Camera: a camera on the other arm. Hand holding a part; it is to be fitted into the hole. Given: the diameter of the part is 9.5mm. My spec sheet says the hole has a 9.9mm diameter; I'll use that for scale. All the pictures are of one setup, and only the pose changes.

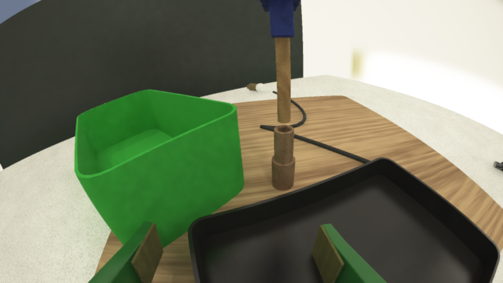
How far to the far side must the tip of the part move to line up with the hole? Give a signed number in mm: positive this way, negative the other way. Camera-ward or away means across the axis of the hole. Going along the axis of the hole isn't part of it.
0
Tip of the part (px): (284, 120)
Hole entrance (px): (284, 128)
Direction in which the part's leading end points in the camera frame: [0.07, 0.88, 0.47]
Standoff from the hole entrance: 6 mm

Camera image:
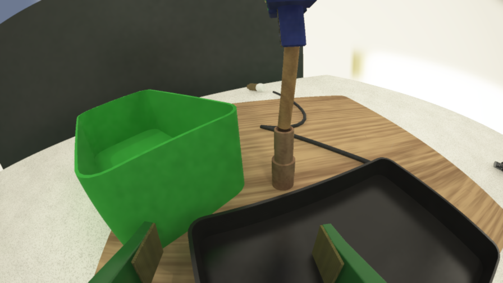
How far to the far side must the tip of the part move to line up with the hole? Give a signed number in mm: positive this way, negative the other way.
-2
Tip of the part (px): (283, 125)
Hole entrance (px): (284, 128)
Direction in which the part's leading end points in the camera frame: [-0.01, 0.81, 0.59]
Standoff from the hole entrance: 1 mm

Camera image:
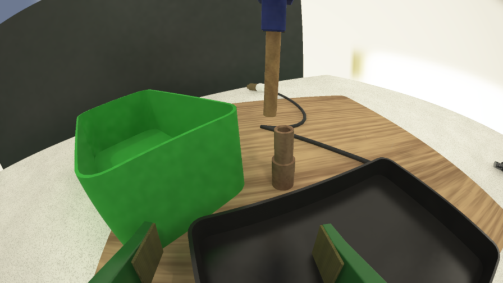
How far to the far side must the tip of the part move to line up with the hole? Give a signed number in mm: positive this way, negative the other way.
-1
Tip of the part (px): (269, 114)
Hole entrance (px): (284, 128)
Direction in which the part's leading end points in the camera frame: [-0.01, 0.85, 0.52]
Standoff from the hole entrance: 11 mm

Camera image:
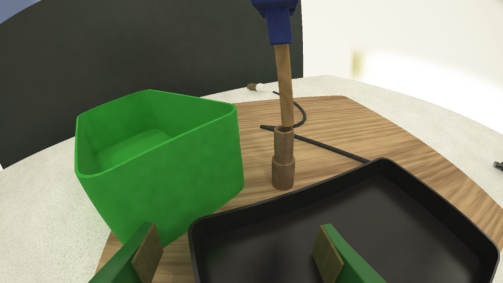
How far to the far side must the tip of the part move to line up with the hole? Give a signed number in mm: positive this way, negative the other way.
-3
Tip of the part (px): (288, 124)
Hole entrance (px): (284, 128)
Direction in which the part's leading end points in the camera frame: [0.13, 0.88, 0.46]
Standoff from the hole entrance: 2 mm

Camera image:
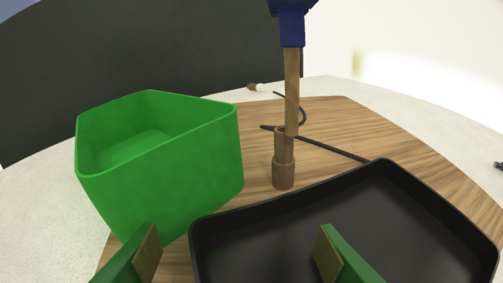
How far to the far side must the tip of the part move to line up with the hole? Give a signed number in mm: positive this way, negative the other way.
8
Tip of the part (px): (291, 133)
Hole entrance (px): (284, 128)
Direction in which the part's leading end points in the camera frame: [0.07, 0.88, 0.47]
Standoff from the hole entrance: 0 mm

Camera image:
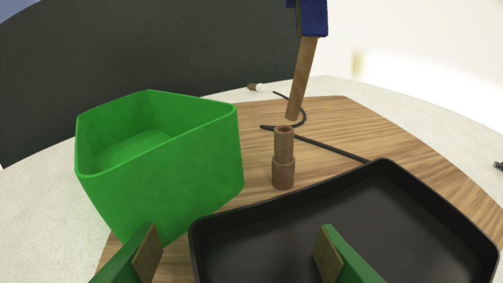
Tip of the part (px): (291, 117)
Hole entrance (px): (284, 128)
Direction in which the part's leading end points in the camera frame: [-0.09, 0.73, 0.68]
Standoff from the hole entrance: 9 mm

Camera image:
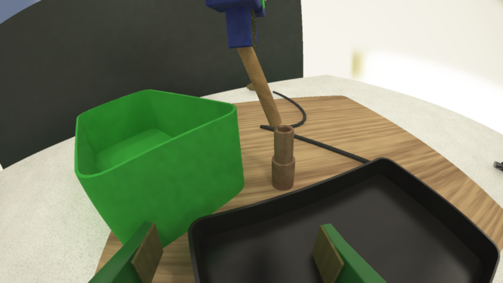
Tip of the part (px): (275, 123)
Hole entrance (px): (284, 128)
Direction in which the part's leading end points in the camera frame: [0.38, 0.78, 0.49]
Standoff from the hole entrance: 4 mm

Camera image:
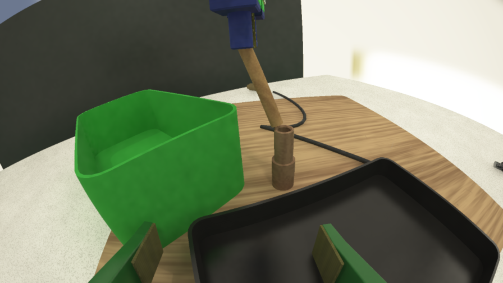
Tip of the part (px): (277, 124)
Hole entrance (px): (284, 128)
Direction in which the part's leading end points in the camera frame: [0.39, 0.84, 0.37]
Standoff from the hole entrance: 4 mm
